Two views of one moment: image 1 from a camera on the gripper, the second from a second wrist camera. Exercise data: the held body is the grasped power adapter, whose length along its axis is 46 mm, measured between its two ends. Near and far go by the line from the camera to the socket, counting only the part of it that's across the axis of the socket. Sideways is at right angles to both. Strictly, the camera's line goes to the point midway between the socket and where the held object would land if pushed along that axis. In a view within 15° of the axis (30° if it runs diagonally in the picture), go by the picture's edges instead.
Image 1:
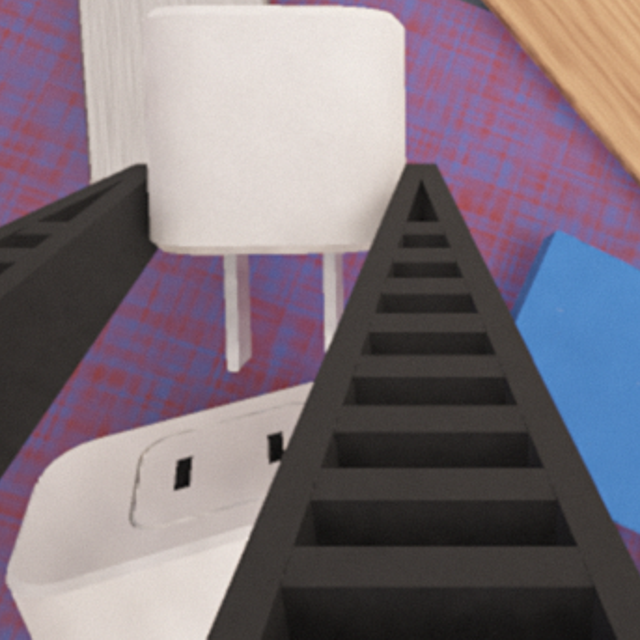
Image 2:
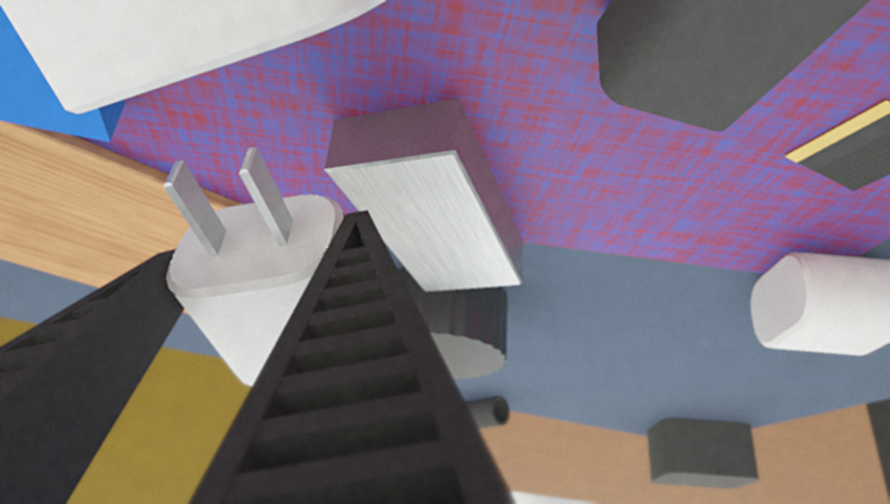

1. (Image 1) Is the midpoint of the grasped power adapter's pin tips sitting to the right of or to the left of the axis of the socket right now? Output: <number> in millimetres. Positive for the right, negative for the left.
11
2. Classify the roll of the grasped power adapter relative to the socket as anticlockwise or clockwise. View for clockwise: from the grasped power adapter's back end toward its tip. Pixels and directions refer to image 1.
Clockwise
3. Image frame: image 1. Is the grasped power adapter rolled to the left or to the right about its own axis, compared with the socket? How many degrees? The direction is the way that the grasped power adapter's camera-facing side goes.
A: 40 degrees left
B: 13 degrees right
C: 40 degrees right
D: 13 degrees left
D
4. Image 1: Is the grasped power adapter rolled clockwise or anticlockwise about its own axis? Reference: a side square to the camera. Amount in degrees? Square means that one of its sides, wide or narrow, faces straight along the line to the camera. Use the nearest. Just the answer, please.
Clockwise, 12 degrees
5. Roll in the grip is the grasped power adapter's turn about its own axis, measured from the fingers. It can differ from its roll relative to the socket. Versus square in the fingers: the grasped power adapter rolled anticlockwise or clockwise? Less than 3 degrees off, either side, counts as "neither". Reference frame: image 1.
Anticlockwise
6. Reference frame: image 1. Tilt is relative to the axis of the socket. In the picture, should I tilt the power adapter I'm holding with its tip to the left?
No
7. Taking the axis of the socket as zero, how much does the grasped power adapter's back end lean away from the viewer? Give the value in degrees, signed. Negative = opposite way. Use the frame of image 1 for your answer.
14
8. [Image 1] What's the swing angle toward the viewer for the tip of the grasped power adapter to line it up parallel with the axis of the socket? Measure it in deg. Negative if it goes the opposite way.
-14
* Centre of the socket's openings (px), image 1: (230, 460)
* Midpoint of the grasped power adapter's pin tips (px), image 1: (287, 364)
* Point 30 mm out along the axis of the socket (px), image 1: (172, 272)
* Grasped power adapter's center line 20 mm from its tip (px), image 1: (284, 217)
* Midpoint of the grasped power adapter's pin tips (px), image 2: (209, 165)
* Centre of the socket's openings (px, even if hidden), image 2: (230, 52)
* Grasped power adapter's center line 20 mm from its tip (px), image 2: (260, 252)
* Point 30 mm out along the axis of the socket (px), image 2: (315, 230)
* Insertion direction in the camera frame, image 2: [-0.32, -0.84, -0.43]
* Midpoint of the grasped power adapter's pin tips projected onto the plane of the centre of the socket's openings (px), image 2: (162, 77)
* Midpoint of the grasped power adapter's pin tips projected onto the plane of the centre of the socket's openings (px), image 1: (310, 450)
